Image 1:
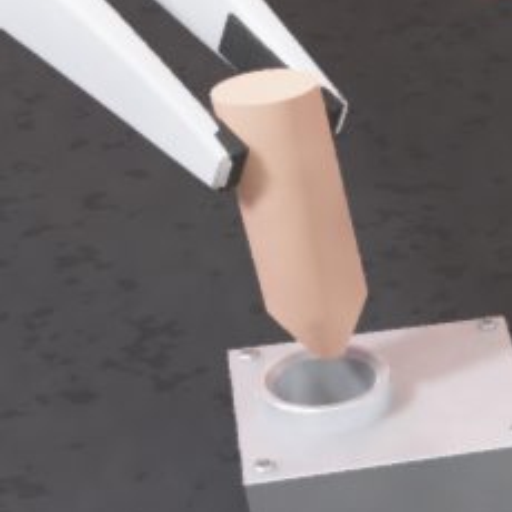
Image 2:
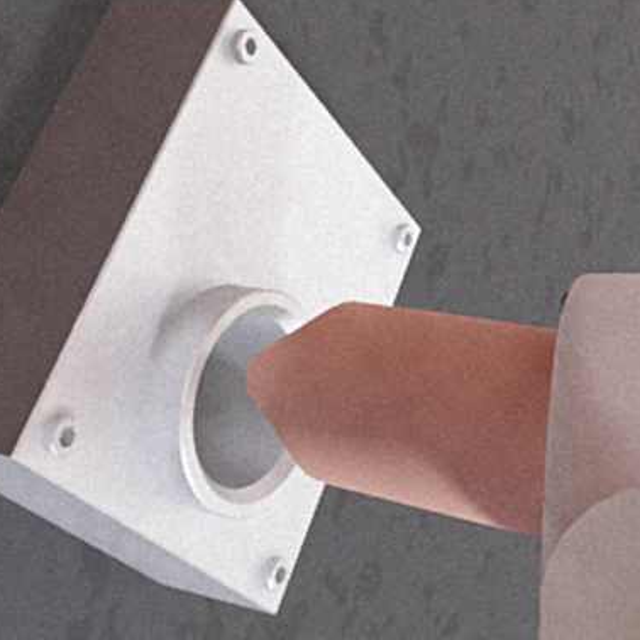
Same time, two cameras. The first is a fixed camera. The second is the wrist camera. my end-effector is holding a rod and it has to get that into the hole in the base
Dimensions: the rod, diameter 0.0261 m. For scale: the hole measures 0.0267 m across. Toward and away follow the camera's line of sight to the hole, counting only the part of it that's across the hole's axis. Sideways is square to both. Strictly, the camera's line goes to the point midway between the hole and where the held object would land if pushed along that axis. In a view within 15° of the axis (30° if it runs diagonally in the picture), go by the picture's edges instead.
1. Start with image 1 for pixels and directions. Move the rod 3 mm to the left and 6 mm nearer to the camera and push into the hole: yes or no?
No. Swing the rod's rear end 4° to the right and 6° nearer to the camera, pivoting on its leading end. Then make that move, and push it straight in.
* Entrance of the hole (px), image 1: (324, 375)
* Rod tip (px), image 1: (330, 352)
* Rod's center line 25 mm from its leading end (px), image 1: (309, 267)
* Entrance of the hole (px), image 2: (259, 404)
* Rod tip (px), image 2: (265, 375)
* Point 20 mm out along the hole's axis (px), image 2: (369, 423)
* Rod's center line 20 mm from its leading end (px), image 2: (369, 396)
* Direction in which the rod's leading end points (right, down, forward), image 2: [-0.80, -0.08, 0.59]
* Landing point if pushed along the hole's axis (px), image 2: (246, 372)
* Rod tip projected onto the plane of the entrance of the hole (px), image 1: (332, 363)

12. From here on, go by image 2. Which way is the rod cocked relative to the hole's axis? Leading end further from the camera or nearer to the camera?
Further

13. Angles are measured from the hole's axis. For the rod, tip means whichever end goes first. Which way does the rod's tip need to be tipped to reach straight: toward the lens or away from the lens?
Toward the lens, by 6°.

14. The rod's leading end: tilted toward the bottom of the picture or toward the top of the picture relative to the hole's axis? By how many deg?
Up, 2°
